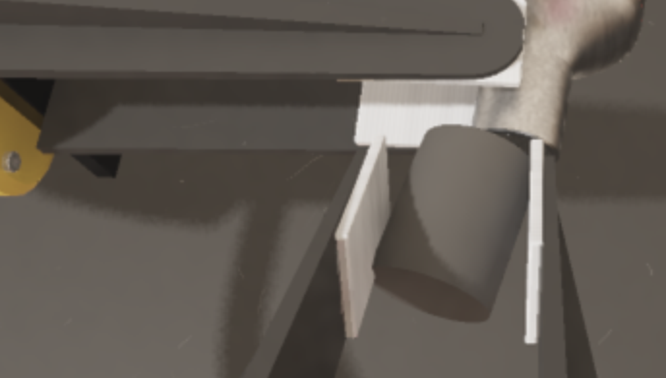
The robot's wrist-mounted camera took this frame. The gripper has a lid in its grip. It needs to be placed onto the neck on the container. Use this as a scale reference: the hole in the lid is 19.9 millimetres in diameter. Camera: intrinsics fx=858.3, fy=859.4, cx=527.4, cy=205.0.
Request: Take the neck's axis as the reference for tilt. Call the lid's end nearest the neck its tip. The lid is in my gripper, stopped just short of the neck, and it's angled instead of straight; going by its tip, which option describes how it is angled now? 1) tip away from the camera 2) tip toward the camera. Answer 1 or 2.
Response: 1
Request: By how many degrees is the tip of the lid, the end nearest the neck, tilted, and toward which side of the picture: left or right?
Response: 8° to the right
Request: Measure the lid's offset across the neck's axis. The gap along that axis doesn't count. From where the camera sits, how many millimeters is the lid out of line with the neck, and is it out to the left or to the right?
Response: 6.3 mm, to the left
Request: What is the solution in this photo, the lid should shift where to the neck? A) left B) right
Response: B
